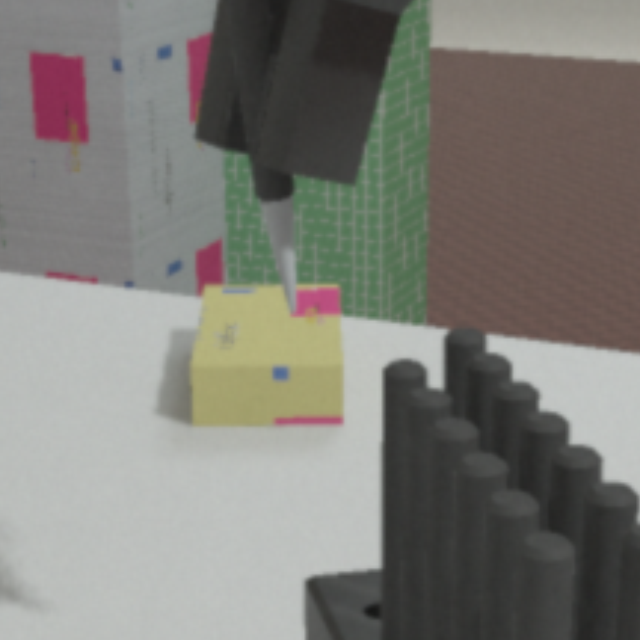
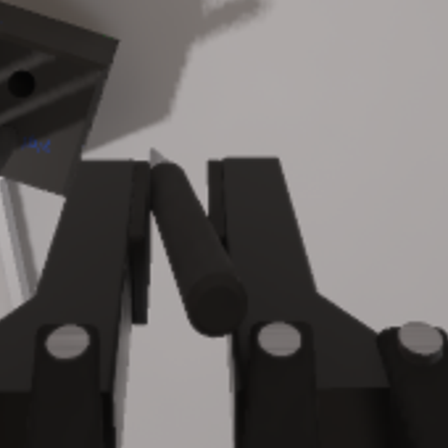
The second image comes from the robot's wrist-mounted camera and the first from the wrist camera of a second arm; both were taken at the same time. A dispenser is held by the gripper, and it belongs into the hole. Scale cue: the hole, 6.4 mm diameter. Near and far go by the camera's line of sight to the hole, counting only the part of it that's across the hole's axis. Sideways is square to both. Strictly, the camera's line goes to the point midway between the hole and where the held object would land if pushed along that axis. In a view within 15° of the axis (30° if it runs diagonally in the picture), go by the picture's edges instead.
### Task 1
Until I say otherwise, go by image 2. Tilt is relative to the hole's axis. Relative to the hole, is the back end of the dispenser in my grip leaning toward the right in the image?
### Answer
Yes

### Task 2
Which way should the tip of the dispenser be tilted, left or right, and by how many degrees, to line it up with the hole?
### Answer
Right, 6.4 degrees

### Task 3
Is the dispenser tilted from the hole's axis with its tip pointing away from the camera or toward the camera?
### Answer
away

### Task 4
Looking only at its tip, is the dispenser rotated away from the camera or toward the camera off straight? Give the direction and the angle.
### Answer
Away from the camera, 7.0°
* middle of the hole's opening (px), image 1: x=382, y=611
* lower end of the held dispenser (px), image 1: x=293, y=312
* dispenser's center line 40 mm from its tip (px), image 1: x=257, y=69
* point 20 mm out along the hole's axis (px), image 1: x=383, y=499
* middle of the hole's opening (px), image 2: x=21, y=83
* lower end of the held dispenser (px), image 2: x=152, y=151
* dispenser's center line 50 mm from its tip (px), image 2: x=195, y=253
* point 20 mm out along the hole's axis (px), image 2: x=2, y=108
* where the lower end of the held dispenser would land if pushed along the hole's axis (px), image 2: x=161, y=91
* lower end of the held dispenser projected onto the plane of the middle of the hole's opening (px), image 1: x=297, y=541

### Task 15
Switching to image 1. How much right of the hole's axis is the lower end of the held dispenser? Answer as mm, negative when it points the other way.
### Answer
-15
